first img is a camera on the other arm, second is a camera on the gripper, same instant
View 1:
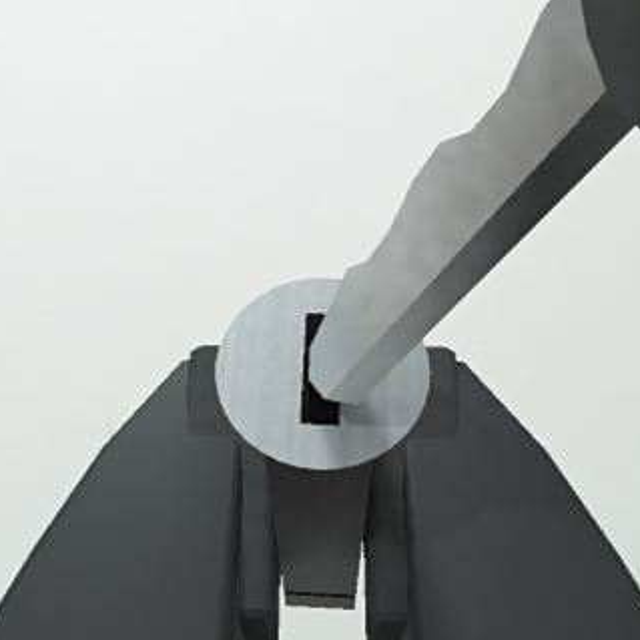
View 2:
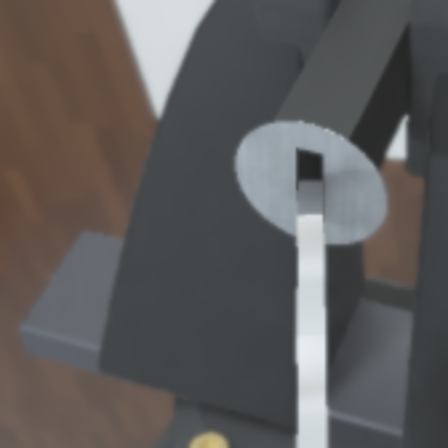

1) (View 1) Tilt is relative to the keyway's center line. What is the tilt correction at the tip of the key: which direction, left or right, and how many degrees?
Right, 21°

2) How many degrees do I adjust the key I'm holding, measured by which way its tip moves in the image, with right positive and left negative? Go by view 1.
21°

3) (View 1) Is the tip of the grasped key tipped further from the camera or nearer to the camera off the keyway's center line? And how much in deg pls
Further, 1°

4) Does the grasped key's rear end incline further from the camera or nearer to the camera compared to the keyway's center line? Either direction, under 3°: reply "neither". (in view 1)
neither
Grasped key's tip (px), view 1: (324, 366)
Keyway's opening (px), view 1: (322, 367)
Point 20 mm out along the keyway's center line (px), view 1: (321, 157)
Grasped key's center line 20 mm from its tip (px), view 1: (484, 178)
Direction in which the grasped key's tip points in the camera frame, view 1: [-0.31, 0.51, 0.80]
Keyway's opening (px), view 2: (310, 185)
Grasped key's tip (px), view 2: (310, 190)
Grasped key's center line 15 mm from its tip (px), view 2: (311, 335)
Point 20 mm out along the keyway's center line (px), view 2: (216, 368)
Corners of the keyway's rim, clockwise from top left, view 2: (296, 146), (324, 153), (324, 222), (297, 215)
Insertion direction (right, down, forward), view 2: [0.37, -0.76, 0.54]
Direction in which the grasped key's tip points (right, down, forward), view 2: [0.02, -0.81, 0.59]
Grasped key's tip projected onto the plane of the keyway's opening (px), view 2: (312, 187)
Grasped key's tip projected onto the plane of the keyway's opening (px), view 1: (324, 369)

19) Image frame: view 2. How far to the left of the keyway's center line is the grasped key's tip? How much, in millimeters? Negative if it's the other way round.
-0.2
